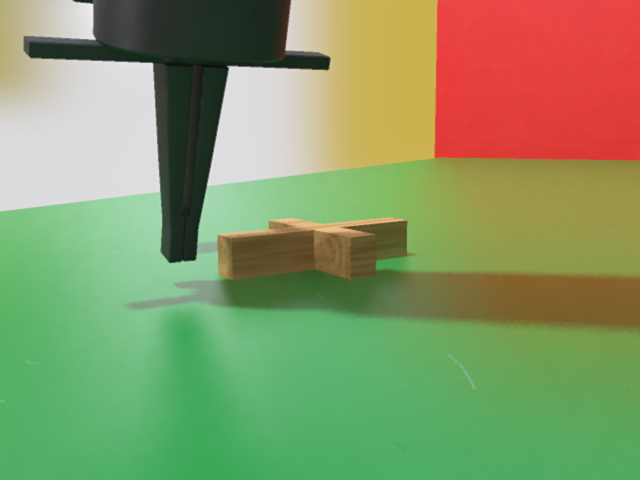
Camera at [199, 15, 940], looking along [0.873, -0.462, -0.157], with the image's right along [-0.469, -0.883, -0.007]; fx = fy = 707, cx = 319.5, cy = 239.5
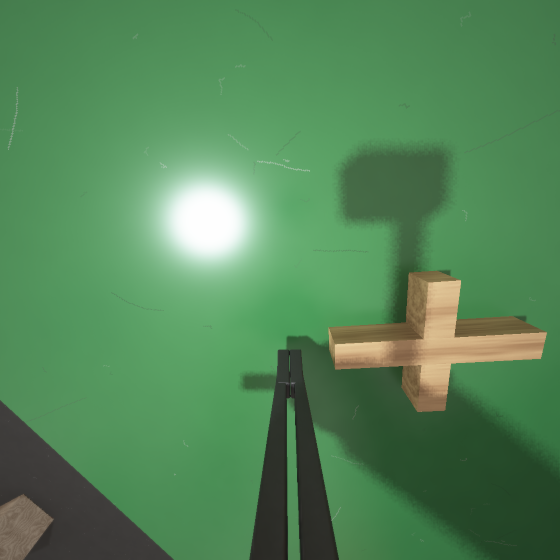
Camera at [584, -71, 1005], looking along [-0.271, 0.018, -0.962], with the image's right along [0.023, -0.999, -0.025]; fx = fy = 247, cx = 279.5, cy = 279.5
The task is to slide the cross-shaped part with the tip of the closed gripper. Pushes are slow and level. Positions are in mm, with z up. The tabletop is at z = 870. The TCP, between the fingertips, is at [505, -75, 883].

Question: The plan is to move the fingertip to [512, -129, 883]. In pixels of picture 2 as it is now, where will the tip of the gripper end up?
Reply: [388, 347]

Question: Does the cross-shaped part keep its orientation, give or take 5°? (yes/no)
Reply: yes

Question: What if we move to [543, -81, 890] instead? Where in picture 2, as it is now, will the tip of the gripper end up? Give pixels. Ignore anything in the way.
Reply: [304, 296]

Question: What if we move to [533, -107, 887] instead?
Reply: [354, 313]

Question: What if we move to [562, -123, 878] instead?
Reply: [385, 257]
